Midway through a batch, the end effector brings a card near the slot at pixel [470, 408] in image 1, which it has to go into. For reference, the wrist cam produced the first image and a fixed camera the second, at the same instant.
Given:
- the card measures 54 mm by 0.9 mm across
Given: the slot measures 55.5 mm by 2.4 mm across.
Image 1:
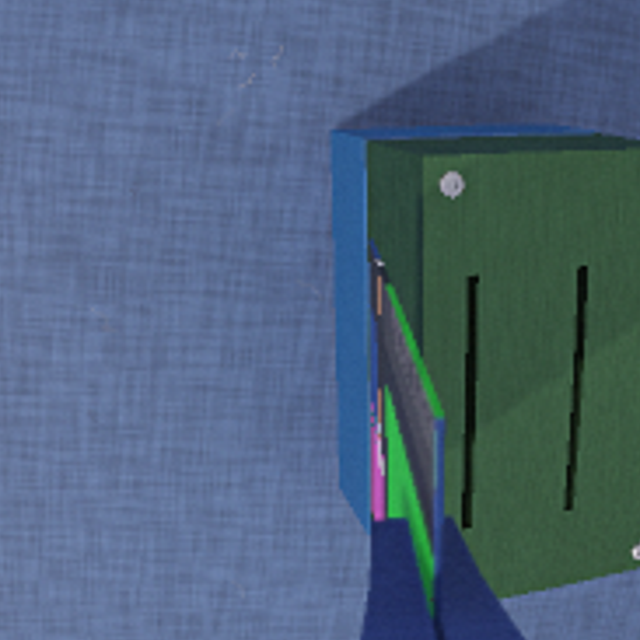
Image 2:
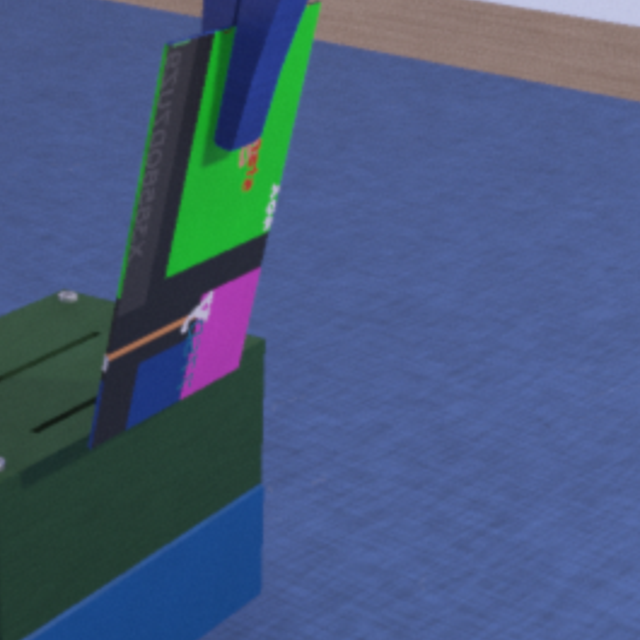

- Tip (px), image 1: (373, 381)
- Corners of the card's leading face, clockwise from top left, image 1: (368, 247), (373, 247), (377, 503), (372, 503)
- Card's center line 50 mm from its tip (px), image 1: (400, 502)
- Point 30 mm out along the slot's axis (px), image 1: (534, 466)
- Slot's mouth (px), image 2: (111, 391)
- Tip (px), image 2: (166, 406)
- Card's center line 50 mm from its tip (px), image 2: (211, 191)
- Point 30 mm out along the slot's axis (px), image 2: (111, 263)
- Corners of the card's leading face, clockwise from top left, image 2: (91, 445), (231, 368), (234, 370), (95, 447)
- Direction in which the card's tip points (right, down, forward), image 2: [-0.20, 0.87, 0.45]
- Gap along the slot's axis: 5 mm
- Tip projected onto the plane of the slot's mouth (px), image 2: (166, 429)
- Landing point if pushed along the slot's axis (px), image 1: (365, 372)
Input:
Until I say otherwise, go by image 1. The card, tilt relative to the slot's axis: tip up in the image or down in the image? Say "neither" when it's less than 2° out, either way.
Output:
neither
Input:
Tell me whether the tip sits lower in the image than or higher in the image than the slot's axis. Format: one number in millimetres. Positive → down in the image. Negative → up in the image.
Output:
-10
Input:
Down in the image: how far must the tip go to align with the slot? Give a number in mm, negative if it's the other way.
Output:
10
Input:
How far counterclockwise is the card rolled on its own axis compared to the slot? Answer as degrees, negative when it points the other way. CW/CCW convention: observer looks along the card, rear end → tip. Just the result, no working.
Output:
0.3
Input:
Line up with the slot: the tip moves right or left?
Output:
Right
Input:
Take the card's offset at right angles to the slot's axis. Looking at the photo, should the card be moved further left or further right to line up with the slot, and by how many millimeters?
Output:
Further right, 22 mm
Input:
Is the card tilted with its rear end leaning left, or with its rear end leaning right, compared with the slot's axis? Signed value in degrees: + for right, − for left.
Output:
-12.1
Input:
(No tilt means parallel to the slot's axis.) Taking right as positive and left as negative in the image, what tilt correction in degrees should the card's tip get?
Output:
-12.1°
